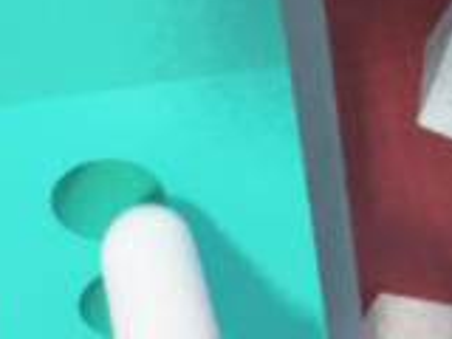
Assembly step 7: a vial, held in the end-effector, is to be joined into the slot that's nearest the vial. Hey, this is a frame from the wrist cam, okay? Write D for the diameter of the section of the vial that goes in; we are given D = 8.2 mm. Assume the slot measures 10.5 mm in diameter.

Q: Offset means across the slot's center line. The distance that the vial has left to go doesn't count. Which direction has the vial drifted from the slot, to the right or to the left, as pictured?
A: It has drifted to the right.
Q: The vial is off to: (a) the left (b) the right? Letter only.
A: b
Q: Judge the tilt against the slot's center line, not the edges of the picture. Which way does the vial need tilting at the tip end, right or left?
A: Right
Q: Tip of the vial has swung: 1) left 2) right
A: 1
